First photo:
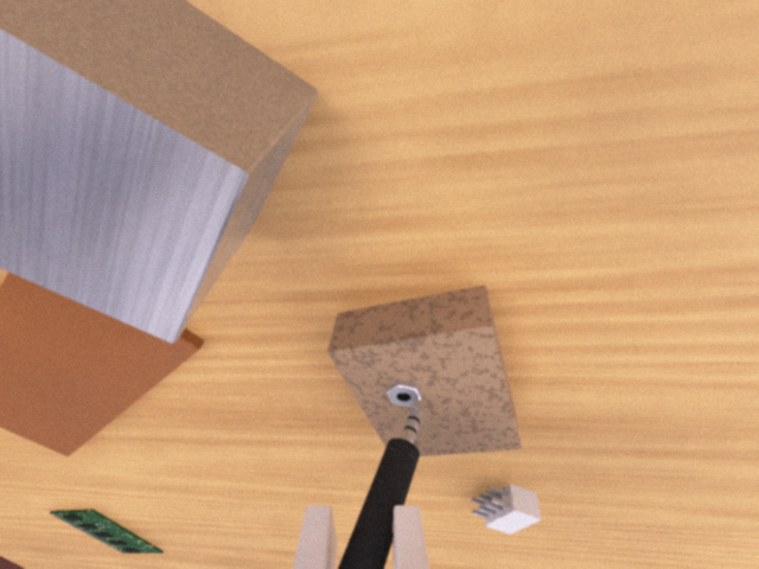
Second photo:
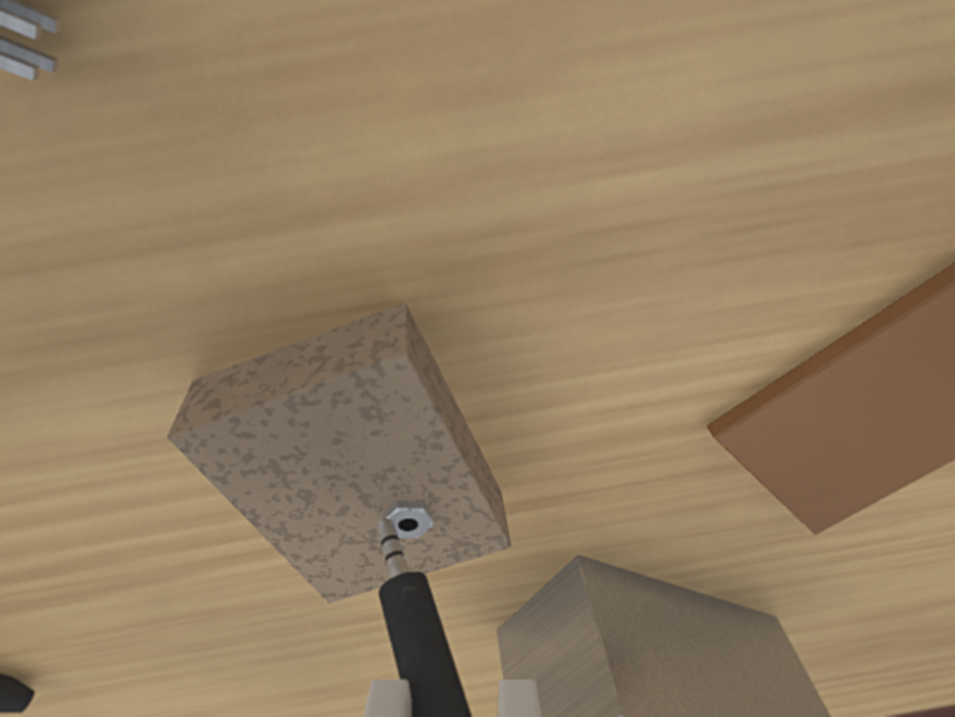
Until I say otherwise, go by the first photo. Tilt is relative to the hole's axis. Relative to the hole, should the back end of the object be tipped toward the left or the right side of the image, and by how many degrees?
Toward the right side, 14.1 degrees

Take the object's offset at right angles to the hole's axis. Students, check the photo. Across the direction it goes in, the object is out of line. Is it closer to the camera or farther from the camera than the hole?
Farther

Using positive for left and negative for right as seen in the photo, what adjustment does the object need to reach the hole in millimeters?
+4.3 mm

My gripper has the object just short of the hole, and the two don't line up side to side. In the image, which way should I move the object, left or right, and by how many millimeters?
Left, 4.3 mm

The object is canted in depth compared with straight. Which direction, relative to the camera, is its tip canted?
Away from the camera
